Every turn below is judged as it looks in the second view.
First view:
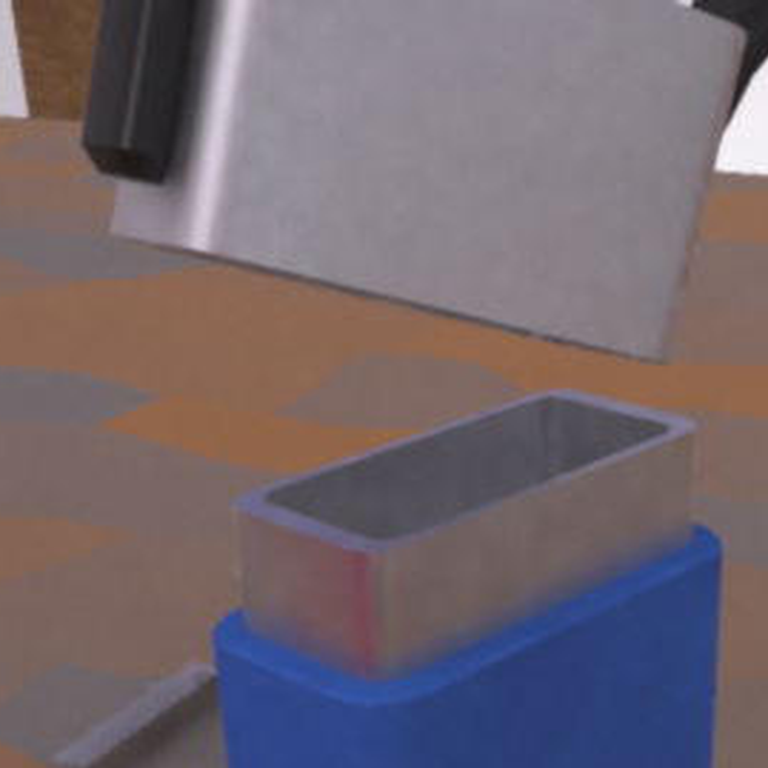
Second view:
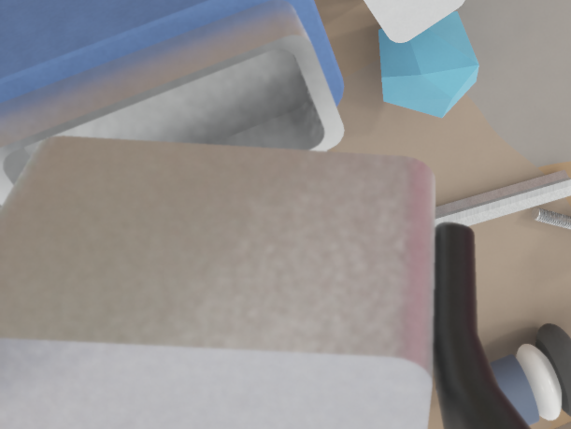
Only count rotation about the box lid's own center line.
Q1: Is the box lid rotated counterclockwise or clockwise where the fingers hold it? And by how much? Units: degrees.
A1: Clockwise, 4 degrees
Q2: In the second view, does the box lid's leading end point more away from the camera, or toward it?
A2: Away
